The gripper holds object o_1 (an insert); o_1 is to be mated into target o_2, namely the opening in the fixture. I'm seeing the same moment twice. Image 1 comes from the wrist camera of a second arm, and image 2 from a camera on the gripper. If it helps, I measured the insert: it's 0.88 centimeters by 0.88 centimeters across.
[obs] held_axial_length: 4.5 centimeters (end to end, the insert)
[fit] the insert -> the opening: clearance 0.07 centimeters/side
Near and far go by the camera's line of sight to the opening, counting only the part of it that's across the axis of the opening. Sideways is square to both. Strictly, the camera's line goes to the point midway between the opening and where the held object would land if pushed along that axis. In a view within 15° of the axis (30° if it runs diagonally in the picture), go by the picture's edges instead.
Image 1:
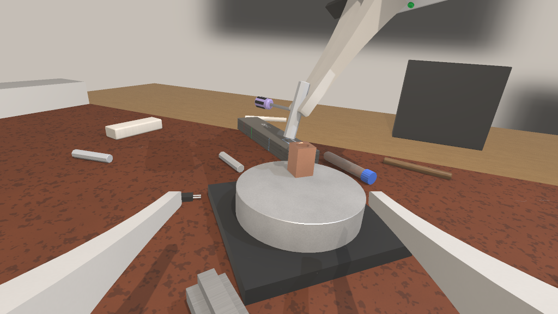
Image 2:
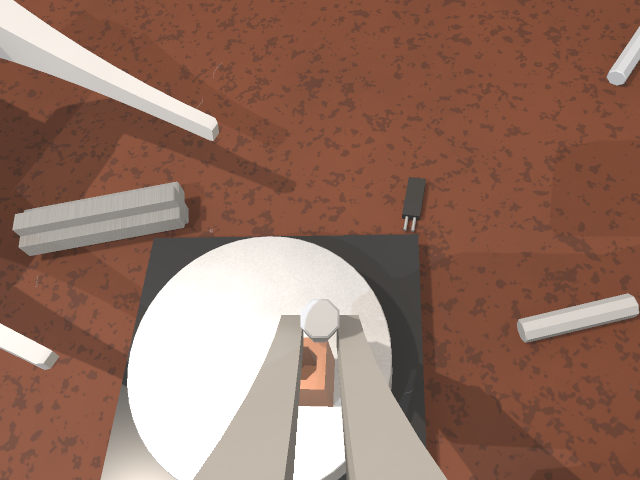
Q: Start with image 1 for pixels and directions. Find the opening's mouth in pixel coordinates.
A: x=302, y=144
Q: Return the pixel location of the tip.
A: x=288, y=138
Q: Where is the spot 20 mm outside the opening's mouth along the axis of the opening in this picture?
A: x=305, y=120
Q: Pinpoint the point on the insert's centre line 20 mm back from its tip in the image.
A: x=295, y=113
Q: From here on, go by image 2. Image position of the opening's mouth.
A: x=299, y=362
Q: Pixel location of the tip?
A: x=320, y=327
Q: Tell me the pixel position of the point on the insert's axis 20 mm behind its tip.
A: x=320, y=324
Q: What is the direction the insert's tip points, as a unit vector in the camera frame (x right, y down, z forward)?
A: [0.00, 0.20, 0.98]
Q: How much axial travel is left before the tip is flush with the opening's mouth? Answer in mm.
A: 4.2 mm
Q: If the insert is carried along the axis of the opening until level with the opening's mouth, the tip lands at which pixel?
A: x=321, y=332
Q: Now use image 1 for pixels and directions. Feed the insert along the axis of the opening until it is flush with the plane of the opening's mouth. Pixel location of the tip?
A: x=288, y=143
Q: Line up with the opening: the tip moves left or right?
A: right
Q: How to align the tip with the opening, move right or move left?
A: right
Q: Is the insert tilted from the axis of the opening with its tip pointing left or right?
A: left
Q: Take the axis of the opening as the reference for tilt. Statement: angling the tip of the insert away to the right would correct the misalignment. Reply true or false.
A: true
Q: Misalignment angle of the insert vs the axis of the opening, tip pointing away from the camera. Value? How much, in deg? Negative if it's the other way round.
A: -15
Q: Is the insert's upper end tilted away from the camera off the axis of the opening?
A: yes
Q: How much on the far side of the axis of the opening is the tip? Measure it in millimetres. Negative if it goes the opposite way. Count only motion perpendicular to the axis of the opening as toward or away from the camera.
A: 1.0
